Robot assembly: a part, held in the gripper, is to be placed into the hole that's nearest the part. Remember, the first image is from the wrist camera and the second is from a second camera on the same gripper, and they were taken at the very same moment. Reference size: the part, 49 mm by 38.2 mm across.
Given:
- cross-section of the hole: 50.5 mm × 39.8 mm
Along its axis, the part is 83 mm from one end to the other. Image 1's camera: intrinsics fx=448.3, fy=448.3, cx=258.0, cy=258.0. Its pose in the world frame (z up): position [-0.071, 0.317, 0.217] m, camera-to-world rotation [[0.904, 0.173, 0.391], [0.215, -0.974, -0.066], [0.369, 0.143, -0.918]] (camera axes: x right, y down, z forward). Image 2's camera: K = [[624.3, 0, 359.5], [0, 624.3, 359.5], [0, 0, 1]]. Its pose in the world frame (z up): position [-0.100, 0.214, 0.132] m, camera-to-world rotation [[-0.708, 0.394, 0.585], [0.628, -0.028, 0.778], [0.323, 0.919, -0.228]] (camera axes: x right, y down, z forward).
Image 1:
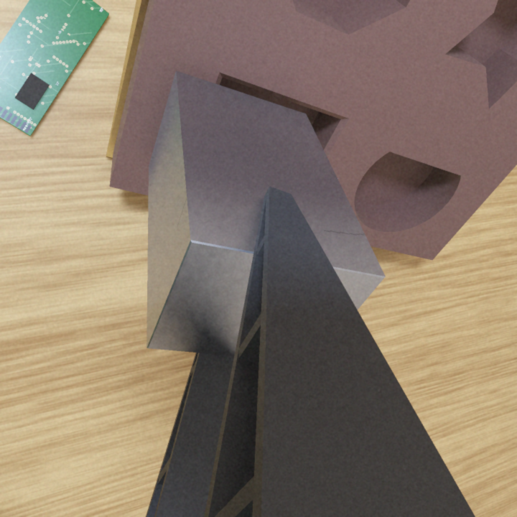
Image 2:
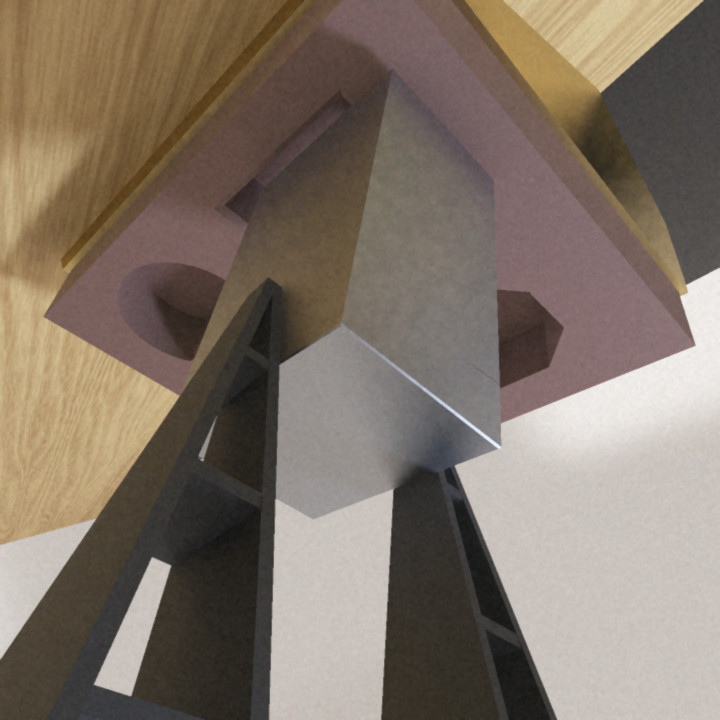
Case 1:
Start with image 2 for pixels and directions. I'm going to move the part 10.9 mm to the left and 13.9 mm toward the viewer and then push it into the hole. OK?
No. That move goes the wrong way. Shift the part 10.9 mm to the left and 13.9 mm away from the viewer. Then push it straight in.
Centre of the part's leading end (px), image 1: [226, 139]
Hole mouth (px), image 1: [264, 147]
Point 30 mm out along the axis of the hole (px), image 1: [280, 191]
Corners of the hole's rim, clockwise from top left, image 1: [222, 79], [342, 121], [297, 200], [189, 172]
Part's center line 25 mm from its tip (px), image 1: [234, 178]
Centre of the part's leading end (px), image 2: [374, 184]
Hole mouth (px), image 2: [329, 205]
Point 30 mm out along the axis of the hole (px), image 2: [313, 276]
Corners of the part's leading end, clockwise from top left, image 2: [262, 188], [392, 67], [493, 179], [360, 271]
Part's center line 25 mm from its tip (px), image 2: [362, 242]
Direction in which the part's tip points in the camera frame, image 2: [0.12, -0.75, 0.65]
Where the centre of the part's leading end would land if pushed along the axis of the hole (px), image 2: [375, 172]
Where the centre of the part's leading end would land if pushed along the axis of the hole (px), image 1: [224, 133]

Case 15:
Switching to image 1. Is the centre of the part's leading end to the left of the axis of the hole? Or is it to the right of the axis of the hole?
Left

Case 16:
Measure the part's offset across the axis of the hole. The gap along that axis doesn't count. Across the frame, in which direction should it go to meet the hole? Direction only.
right
